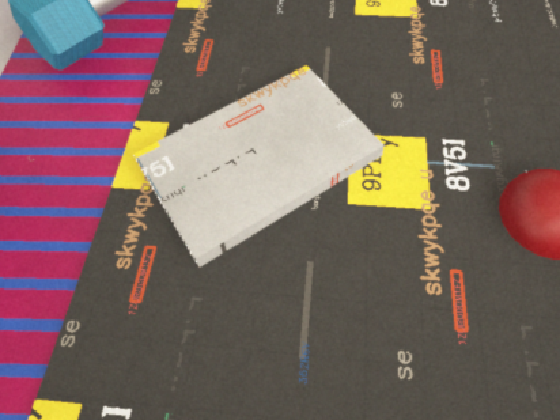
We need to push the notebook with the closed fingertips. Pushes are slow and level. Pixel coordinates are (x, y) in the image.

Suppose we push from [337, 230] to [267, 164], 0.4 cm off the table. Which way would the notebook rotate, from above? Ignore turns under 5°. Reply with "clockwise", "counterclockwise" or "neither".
neither
